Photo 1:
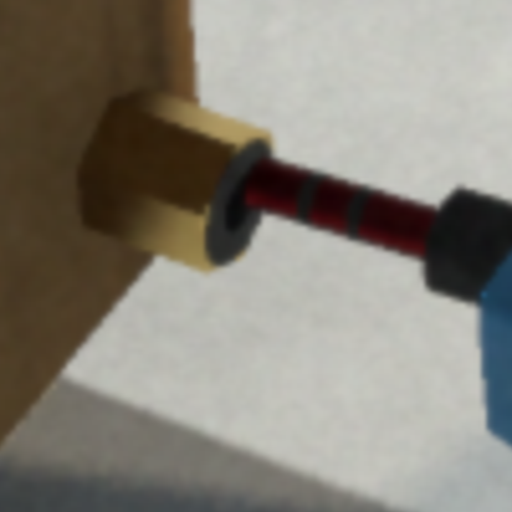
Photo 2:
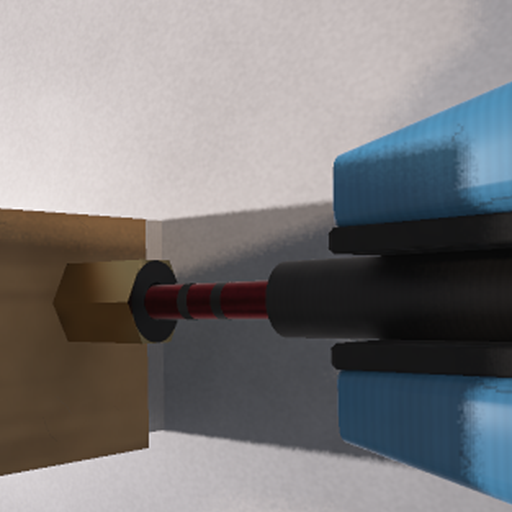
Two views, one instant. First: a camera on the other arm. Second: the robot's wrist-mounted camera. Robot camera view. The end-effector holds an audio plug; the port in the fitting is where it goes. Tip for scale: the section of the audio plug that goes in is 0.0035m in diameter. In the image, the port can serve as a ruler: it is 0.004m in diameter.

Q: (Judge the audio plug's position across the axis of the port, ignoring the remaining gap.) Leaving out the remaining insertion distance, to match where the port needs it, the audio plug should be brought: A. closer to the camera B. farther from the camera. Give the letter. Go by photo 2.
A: B
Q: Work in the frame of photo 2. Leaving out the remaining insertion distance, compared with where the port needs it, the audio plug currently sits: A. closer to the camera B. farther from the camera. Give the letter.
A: A
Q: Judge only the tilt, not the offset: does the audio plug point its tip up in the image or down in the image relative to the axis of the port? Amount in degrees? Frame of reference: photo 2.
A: 0 degrees
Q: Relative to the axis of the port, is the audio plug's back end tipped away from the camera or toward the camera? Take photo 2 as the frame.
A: Toward
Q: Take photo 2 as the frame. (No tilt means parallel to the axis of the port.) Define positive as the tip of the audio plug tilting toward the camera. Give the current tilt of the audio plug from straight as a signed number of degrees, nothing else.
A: -4
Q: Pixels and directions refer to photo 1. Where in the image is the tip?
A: (252, 180)
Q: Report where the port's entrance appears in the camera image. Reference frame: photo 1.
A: (239, 202)
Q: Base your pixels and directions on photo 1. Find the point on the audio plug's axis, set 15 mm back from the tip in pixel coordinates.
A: (462, 244)
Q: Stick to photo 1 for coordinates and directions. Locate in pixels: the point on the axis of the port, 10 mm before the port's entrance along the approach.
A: (376, 253)
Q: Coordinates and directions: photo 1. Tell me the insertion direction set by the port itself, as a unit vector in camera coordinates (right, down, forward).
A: [-0.89, -0.28, 0.36]
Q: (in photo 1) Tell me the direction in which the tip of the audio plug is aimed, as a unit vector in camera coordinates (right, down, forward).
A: [-0.89, -0.22, 0.40]
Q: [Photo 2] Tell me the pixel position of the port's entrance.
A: (156, 301)
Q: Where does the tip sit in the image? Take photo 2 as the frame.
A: (151, 302)
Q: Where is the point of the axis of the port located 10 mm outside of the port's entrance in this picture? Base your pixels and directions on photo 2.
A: (251, 300)
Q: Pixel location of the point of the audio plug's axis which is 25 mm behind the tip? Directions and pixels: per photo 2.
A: (429, 296)
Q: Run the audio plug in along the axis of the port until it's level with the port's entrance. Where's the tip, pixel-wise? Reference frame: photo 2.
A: (142, 302)
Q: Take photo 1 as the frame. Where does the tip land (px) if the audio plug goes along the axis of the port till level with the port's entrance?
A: (237, 174)
